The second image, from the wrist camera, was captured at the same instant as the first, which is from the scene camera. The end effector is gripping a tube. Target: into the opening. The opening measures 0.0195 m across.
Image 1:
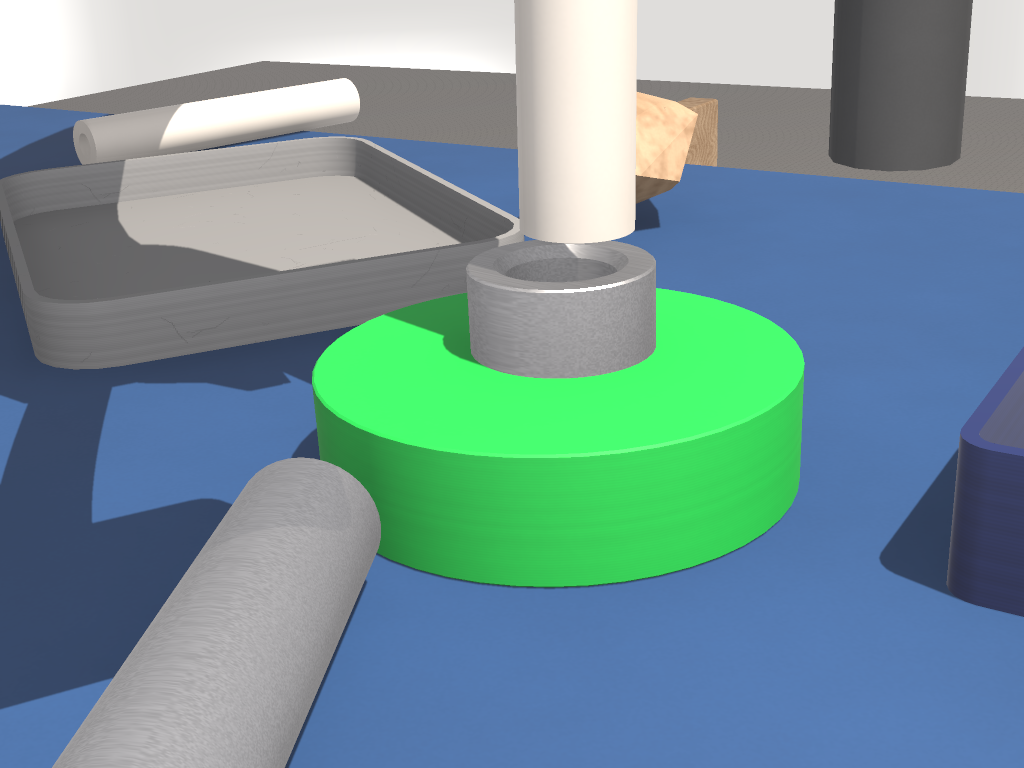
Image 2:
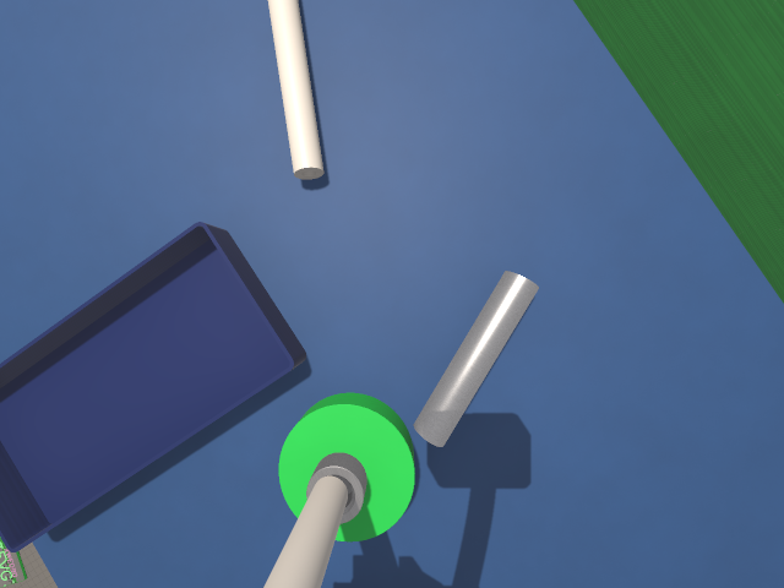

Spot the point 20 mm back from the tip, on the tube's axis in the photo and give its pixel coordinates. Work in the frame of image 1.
[576, 107]
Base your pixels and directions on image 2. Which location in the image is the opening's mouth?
[334, 495]
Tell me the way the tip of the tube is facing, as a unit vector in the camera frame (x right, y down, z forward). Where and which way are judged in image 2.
[0.09, 0.01, 1.00]
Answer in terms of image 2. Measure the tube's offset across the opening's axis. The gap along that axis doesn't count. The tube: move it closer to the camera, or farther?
Farther
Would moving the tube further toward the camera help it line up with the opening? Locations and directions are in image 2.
No
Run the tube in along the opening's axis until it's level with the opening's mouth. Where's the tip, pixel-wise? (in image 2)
[333, 485]
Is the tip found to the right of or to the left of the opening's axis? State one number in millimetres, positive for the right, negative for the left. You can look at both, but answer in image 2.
-2.5
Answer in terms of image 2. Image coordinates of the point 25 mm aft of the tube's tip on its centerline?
[316, 528]
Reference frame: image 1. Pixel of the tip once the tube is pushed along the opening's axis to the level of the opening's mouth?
[578, 269]
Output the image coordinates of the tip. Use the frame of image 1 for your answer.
[577, 227]
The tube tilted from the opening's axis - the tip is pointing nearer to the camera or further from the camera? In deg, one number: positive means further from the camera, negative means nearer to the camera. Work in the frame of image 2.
0
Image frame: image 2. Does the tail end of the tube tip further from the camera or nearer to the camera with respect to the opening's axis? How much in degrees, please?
0°
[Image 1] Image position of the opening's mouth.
[560, 262]
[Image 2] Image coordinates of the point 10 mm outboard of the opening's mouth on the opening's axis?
[330, 508]
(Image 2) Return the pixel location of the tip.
[330, 493]
